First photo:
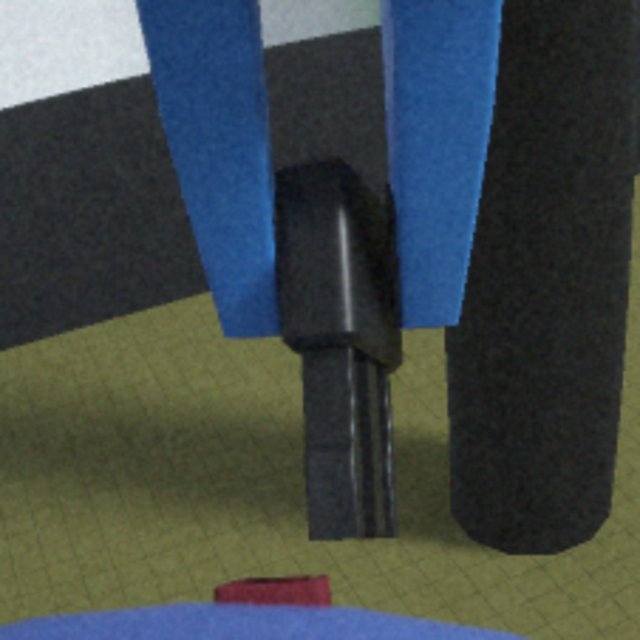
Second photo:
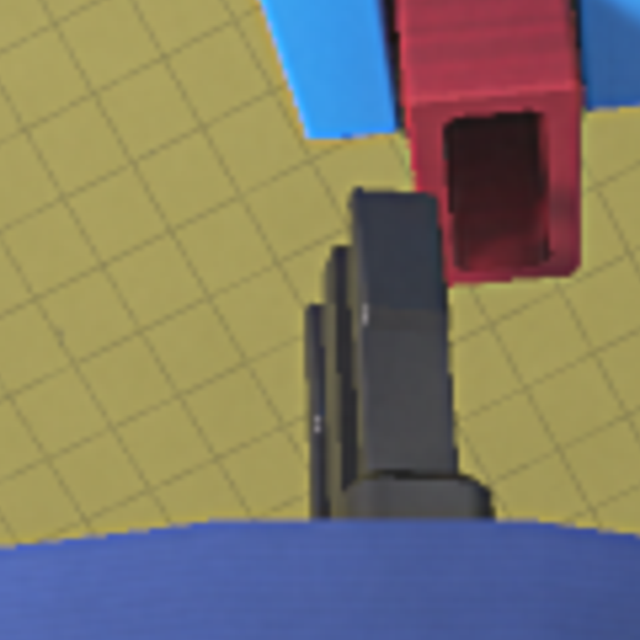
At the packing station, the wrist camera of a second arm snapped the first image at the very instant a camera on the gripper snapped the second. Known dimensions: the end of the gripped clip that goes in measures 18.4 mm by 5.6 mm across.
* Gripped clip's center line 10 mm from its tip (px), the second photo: (374, 392)

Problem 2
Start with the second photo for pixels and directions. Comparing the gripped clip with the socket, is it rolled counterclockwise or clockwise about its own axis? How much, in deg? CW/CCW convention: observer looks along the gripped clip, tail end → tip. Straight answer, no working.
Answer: 17 degrees clockwise

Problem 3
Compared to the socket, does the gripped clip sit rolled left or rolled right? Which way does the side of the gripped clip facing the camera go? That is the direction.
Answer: Right
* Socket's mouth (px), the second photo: (499, 196)

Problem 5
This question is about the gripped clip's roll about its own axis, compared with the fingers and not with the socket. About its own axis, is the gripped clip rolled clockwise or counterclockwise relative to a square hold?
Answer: Clockwise
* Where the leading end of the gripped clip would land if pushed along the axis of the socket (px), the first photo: (358, 576)
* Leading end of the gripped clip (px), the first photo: (356, 539)
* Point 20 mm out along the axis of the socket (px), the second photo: (525, 466)
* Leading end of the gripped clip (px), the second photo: (368, 257)
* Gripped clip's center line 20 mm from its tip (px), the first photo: (347, 362)
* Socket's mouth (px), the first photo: (277, 580)
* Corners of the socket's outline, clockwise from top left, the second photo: (440, 118), (549, 108), (550, 265), (455, 274)
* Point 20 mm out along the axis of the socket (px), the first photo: (270, 403)
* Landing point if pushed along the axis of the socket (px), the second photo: (365, 204)
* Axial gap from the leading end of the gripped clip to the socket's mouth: 4.2 mm
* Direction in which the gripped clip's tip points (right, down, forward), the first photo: [0.04, 0.98, -0.22]
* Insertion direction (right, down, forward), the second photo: [-0.04, -0.76, 0.65]

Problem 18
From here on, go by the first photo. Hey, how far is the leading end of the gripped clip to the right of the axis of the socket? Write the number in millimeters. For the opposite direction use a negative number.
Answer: 9.0

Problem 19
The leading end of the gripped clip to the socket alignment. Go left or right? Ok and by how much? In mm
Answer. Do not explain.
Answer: 9.0 mm left
